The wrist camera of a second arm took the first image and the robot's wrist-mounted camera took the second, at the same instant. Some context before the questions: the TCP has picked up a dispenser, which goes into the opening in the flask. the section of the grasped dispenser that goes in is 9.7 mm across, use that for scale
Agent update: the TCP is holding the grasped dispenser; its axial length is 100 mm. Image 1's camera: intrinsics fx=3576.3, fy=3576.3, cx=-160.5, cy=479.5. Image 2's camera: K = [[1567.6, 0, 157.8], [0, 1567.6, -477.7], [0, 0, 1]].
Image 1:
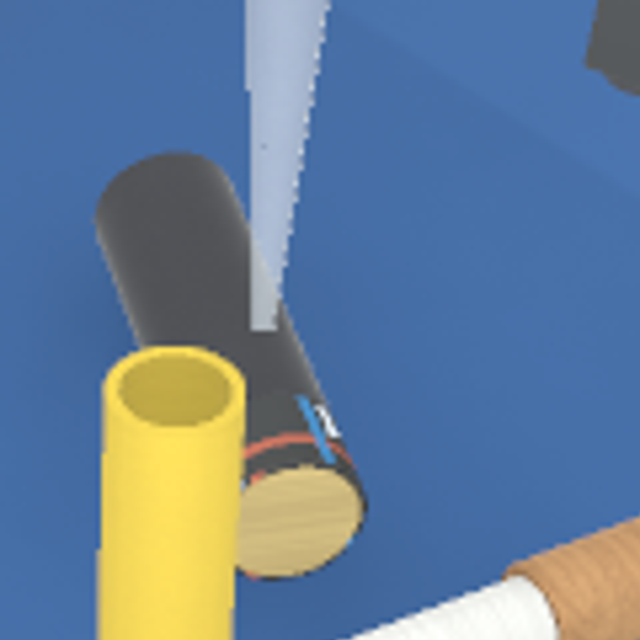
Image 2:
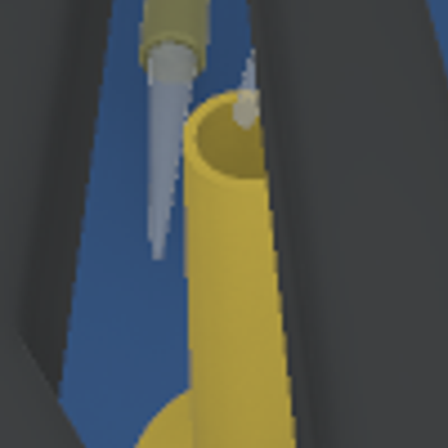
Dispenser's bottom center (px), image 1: [262, 328]
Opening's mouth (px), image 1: [175, 390]
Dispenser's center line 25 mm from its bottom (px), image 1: [283, 52]
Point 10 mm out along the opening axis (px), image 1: [179, 305]
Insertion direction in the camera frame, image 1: [0.03, 0.75, 0.66]
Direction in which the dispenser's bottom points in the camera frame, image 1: [-0.03, 0.93, 0.36]
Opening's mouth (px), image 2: [247, 138]
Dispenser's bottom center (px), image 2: [242, 119]
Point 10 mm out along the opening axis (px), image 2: [247, 60]
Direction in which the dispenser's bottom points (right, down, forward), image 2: [-0.31, 0.90, 0.29]
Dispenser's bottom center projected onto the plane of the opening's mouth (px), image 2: [243, 205]
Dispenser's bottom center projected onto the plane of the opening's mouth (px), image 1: [256, 420]

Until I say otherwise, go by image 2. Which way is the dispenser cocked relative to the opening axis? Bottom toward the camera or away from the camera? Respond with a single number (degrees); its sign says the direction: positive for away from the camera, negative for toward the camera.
-7

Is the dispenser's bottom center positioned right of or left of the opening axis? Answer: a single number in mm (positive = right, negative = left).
-0.5

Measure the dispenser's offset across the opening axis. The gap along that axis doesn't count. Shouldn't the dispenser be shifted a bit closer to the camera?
No
